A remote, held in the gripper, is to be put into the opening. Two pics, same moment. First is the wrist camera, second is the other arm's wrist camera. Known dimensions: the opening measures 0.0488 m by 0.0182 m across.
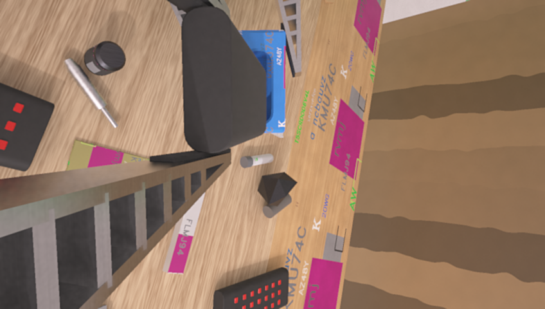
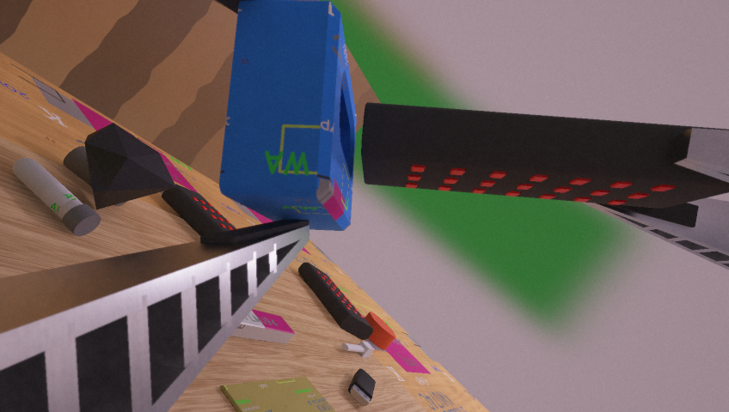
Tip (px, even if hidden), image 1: (254, 101)
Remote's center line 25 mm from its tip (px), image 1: (248, 98)
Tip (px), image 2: (365, 148)
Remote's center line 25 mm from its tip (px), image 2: (440, 154)
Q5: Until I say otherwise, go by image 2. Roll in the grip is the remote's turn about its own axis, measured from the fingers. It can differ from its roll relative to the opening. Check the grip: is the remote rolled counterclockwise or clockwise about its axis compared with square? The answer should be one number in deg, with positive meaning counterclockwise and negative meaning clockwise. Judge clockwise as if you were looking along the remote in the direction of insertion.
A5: 0
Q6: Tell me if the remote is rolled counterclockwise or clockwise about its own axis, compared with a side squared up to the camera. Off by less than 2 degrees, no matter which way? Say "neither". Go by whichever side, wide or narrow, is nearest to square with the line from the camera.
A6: Clockwise
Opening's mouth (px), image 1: (258, 87)
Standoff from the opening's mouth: 0.005 m
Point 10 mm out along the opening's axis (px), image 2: (380, 132)
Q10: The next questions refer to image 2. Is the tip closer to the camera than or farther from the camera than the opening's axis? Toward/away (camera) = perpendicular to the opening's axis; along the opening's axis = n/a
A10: Farther
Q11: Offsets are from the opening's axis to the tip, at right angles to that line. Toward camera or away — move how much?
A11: 9 mm toward the camera.
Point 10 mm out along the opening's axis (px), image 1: (256, 85)
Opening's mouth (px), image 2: (348, 131)
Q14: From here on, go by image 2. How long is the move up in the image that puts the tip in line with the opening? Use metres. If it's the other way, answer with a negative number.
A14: +0.005
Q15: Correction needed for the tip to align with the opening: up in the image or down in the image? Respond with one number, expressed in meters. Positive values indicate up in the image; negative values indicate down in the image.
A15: +0.005
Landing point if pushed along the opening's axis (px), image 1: (254, 101)
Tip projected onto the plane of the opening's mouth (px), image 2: (350, 147)
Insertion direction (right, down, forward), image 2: [-1.00, -0.04, 0.05]
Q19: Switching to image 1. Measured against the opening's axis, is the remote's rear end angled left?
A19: Yes
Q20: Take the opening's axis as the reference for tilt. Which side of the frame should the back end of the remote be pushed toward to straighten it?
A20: Right
